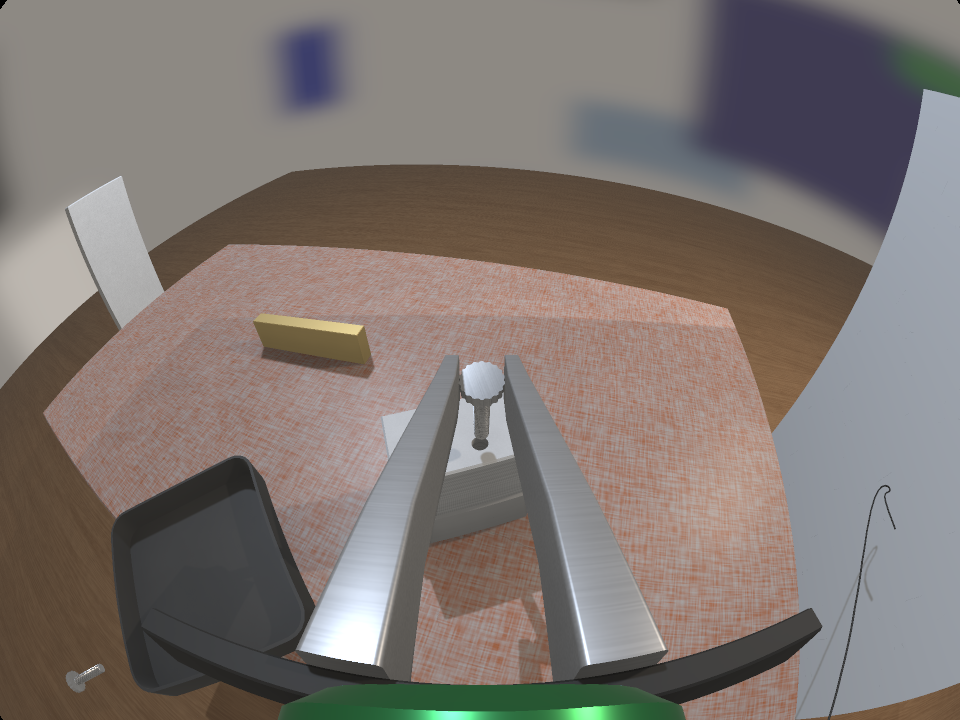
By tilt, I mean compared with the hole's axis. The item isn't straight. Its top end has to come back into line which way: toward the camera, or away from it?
away
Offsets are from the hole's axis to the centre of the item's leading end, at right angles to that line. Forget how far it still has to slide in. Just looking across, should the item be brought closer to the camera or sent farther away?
farther away
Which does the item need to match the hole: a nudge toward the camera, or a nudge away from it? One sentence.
It needs a nudge away from the camera.
